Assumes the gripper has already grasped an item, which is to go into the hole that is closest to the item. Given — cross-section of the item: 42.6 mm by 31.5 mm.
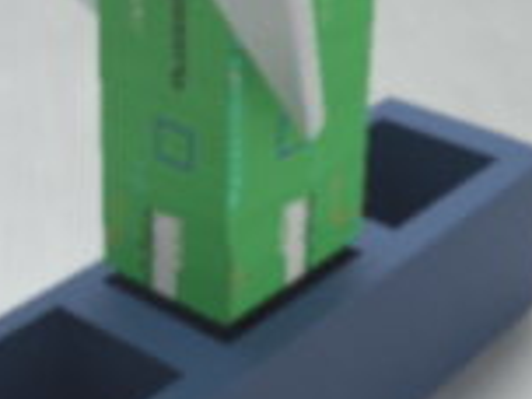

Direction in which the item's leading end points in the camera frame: [0.00, 0.91, 0.41]
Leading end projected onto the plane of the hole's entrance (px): x=233, y=264
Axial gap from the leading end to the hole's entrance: 2.8 mm
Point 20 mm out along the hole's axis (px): x=236, y=178
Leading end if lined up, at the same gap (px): x=234, y=253
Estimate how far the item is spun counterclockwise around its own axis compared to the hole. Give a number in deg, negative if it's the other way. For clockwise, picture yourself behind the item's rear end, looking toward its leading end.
0
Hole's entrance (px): x=234, y=266
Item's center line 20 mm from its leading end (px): x=235, y=164
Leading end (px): x=233, y=252
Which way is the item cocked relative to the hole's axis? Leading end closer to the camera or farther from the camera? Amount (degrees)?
0°
